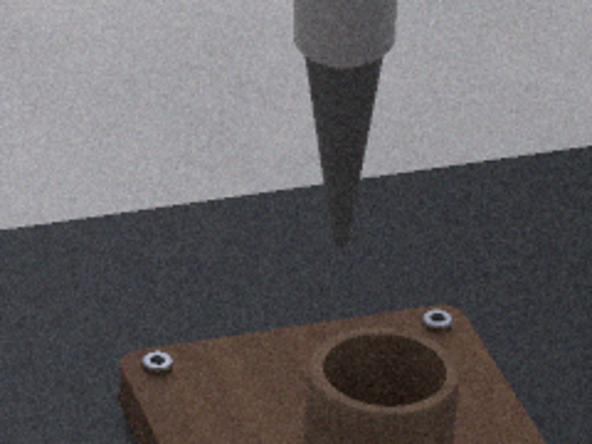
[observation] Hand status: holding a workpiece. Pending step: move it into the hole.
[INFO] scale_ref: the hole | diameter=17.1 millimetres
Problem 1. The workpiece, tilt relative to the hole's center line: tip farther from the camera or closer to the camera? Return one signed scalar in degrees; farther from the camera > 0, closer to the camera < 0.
+4
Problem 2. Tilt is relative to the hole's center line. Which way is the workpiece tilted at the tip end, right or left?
Right
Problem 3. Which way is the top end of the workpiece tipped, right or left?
It's tipped left.
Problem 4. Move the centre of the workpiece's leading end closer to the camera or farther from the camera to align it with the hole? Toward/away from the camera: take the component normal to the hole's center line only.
closer
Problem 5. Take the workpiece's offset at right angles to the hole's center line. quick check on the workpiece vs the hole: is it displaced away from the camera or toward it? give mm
away from the camera, 4 mm
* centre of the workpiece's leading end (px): [340, 242]
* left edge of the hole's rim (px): [323, 364]
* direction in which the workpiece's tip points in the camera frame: [0.06, 0.75, 0.65]
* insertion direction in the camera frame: [0.01, 0.79, 0.61]
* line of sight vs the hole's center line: 54 deg
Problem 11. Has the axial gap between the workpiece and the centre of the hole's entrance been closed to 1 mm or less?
no
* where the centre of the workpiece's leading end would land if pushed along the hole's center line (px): [331, 350]
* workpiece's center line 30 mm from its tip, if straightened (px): [355, 53]
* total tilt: 5 deg
